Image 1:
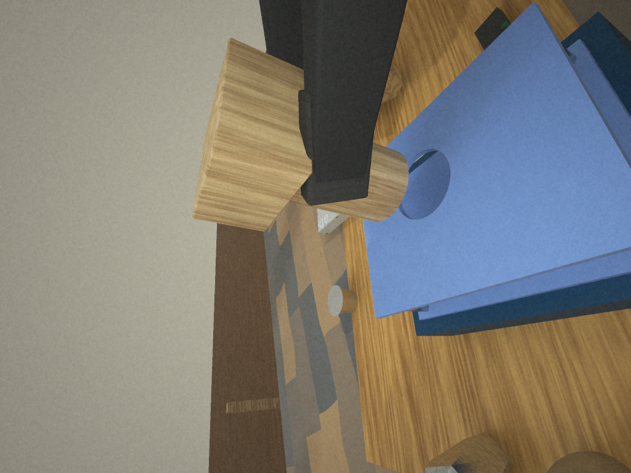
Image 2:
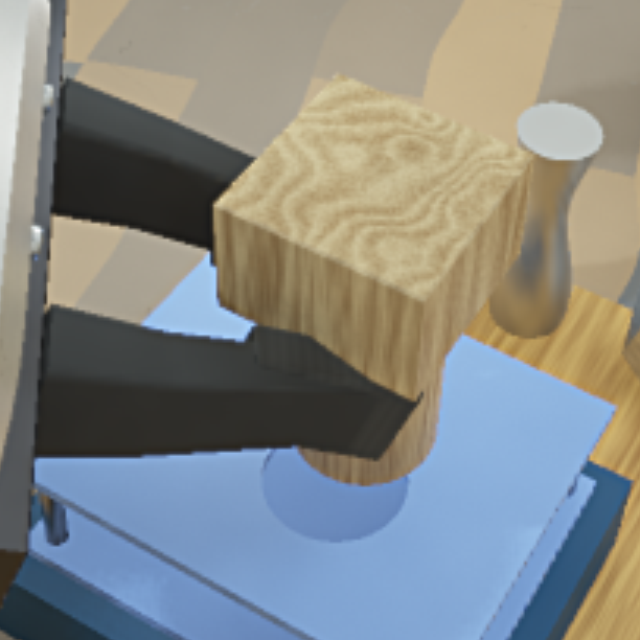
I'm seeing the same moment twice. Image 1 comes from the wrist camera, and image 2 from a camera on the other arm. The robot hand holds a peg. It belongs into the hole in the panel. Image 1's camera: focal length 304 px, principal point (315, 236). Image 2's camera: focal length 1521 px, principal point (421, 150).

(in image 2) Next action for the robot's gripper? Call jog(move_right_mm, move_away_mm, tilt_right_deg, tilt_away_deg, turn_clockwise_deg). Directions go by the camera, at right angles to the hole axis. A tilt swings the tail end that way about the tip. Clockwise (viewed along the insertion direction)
jog(-5.0, -1.0, 1, 1, 0)

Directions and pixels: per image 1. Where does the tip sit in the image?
(382, 186)

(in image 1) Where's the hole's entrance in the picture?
(420, 184)

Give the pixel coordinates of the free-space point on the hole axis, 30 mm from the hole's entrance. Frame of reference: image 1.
(363, 167)

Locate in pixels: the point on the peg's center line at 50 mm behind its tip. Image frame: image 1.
(266, 151)

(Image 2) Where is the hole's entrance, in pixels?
(335, 478)

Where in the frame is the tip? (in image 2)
(364, 423)

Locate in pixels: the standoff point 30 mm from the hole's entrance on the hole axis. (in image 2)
(341, 387)

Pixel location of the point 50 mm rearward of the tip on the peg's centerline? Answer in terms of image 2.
(373, 253)

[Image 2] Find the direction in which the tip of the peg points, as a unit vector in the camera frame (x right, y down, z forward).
[-0.06, 0.73, 0.68]

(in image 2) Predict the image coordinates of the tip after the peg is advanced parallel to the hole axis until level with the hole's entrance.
(359, 476)

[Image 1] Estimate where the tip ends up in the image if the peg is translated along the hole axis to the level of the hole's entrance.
(415, 195)

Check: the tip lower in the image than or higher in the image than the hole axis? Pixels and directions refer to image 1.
Lower

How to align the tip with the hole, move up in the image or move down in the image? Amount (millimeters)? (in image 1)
Up, 5 mm

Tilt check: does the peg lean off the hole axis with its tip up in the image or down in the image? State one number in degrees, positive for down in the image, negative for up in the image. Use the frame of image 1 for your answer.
1
